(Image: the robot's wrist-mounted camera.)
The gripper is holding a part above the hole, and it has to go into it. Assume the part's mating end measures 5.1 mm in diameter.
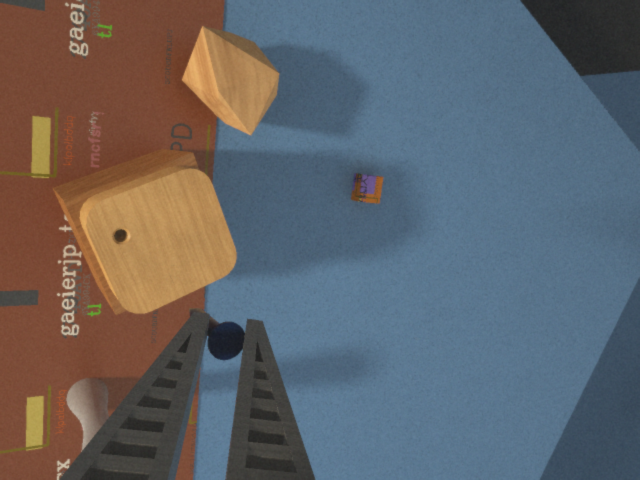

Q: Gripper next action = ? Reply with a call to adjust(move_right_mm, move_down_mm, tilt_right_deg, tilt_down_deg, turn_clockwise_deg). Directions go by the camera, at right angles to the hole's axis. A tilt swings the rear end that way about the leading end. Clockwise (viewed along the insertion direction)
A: adjust(-7.0, -12.1, -2, 0, 0)
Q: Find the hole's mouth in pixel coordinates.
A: [121, 236]
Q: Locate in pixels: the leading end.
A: [190, 309]
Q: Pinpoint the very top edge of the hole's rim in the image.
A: [121, 229]
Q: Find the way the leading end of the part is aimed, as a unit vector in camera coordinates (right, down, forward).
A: [-0.51, -0.17, 0.84]
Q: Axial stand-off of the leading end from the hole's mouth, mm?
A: Hard to tell when looking along the axis: probably 63 to 91 mm. A look from the side would settle it.
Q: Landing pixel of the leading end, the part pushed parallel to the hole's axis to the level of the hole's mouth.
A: [138, 260]
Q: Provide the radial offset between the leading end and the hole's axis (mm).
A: 14.0 mm
